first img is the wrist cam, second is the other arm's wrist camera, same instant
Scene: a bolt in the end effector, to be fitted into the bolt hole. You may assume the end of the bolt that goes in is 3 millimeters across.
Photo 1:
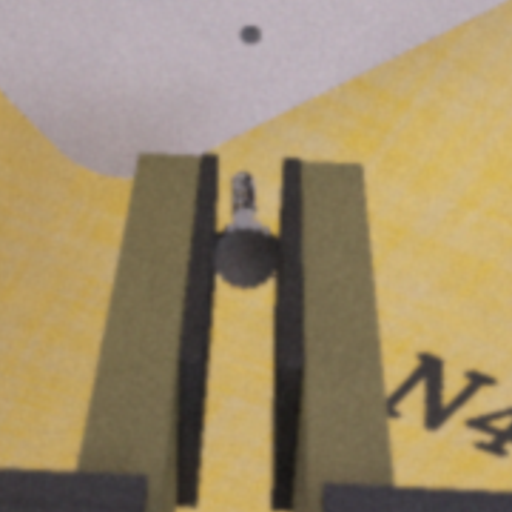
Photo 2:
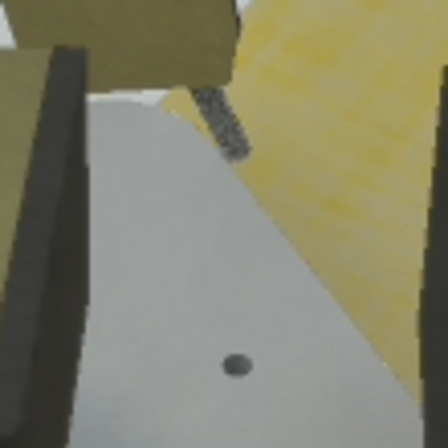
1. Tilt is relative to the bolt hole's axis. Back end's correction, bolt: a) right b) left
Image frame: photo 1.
b

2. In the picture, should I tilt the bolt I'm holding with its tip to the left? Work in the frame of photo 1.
No

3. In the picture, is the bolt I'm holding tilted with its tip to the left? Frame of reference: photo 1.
Yes

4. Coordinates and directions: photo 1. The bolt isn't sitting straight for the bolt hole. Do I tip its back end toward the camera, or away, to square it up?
Away

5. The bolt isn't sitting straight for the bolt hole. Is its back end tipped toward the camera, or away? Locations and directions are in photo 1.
Toward
